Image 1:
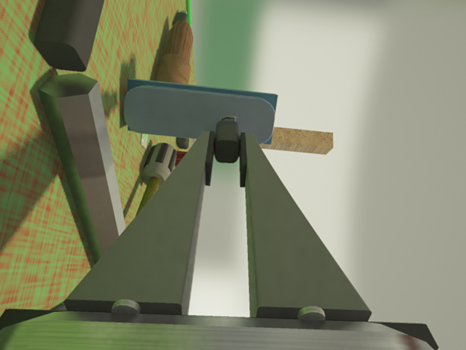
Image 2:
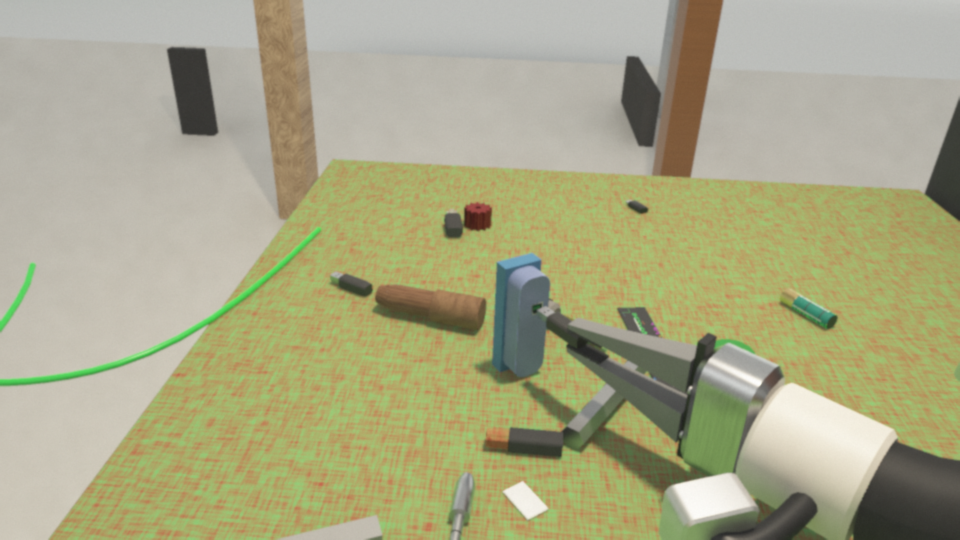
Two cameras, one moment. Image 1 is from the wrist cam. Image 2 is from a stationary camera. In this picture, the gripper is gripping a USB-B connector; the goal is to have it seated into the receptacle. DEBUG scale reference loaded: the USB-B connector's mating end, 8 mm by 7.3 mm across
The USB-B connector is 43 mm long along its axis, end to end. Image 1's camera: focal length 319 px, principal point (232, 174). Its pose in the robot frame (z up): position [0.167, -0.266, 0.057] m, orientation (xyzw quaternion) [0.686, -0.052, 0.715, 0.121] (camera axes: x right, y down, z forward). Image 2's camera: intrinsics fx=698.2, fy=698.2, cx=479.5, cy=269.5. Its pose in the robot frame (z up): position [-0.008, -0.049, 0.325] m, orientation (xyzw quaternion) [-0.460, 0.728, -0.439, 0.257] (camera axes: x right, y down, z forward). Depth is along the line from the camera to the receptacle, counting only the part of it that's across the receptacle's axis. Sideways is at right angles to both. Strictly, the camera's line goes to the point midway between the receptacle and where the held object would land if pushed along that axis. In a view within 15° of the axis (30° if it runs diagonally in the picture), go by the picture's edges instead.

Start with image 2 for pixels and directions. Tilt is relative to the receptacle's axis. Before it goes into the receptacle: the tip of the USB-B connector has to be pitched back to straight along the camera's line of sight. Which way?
Away from the lens
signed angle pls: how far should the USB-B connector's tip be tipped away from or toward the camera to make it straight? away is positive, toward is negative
+4.0°
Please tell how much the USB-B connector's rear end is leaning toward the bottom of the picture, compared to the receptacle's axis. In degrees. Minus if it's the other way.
-3.9
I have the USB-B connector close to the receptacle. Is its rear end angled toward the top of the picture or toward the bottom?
Top
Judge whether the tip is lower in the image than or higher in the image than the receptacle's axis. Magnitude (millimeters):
0.0 mm
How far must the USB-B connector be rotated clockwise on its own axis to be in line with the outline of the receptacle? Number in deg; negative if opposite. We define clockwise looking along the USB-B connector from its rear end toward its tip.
3.1
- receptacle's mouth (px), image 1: (227, 124)
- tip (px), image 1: (227, 125)
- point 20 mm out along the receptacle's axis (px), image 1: (227, 130)
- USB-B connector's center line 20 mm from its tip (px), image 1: (227, 136)
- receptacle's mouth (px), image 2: (537, 308)
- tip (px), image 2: (541, 312)
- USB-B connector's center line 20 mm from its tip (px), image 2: (560, 325)
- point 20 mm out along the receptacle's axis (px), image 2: (553, 322)
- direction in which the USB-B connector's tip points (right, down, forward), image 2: [-0.59, -0.41, 0.70]
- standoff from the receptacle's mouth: 5.1 mm
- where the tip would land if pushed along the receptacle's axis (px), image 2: (537, 308)
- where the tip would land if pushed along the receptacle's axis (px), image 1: (227, 124)
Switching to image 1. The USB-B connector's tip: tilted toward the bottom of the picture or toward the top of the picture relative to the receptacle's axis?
up
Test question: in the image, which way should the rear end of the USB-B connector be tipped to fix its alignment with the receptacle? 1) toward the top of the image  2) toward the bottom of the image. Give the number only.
1
